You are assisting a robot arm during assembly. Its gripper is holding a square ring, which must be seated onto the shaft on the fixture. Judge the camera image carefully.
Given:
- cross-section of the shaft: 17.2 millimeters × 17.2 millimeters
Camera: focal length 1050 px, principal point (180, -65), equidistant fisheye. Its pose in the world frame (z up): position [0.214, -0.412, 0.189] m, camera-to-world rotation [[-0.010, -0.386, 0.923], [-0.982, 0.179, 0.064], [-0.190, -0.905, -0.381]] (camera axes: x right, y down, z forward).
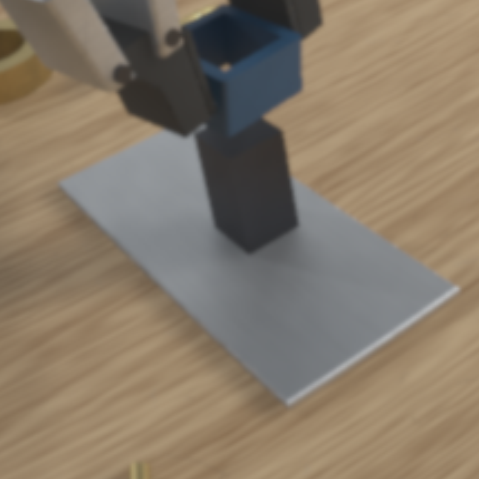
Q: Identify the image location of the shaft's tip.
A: (237, 132)
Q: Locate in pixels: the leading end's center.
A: (227, 94)
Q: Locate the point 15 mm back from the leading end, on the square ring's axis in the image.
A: (224, 44)
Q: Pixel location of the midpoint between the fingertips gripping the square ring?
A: (227, 68)
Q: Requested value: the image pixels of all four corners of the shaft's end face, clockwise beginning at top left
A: (193, 133), (245, 106), (283, 130), (229, 159)
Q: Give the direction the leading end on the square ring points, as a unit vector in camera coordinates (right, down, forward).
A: [0.07, 0.91, 0.41]
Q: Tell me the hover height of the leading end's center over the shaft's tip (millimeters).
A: 11 mm
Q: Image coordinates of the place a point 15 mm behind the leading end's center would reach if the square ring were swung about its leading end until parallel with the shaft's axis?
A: (217, 44)
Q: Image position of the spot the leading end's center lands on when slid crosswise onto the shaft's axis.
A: (230, 96)
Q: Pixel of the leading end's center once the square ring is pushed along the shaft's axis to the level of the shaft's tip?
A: (234, 129)
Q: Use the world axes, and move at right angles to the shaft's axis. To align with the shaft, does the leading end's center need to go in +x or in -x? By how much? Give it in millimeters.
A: -x, 1 mm
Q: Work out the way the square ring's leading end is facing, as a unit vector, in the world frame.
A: [0.02, 0.12, -0.99]
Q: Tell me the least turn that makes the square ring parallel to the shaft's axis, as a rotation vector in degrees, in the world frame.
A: [-7, 1, 0]
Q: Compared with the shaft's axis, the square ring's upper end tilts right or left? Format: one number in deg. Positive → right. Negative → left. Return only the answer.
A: 7
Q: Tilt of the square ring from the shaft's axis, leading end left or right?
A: left
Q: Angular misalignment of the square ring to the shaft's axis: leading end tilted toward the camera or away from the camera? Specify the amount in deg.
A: away, 2°
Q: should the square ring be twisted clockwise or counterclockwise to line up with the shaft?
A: clockwise
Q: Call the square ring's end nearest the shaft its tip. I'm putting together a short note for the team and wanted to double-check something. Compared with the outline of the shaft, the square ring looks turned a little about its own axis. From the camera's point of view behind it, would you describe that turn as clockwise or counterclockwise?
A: Counterclockwise
